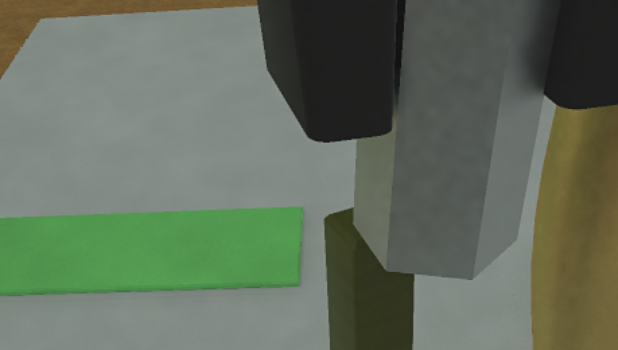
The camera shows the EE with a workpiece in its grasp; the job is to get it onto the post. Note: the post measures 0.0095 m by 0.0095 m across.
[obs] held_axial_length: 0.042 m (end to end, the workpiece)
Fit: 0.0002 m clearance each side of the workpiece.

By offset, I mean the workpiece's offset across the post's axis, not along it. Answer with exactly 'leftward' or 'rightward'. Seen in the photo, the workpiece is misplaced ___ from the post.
rightward
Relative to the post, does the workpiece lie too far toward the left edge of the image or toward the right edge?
It lies too far toward the right edge.
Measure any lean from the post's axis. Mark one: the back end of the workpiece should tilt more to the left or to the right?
left
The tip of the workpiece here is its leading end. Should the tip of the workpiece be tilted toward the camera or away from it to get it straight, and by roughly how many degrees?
Toward the camera, 4°
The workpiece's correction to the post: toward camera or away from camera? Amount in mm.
Away from camera, 5 mm.
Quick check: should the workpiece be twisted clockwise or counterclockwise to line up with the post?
counterclockwise
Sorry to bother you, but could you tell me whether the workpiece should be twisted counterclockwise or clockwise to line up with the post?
Counterclockwise
